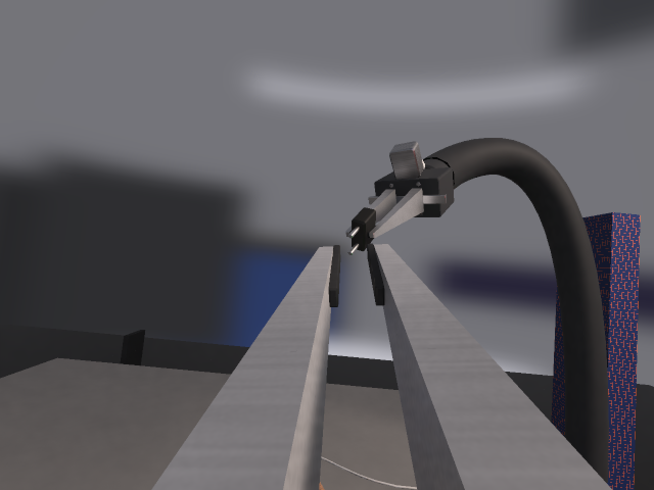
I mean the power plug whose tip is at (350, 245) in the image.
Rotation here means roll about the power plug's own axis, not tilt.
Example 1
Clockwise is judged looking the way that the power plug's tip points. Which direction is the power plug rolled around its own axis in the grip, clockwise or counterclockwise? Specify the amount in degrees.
15° counterclockwise
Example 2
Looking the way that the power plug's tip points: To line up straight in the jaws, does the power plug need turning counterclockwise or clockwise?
Clockwise
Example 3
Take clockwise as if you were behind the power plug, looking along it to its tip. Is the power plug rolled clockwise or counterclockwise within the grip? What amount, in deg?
15° counterclockwise
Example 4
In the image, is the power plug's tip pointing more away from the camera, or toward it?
Toward
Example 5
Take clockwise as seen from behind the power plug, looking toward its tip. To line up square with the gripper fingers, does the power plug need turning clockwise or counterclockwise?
Clockwise
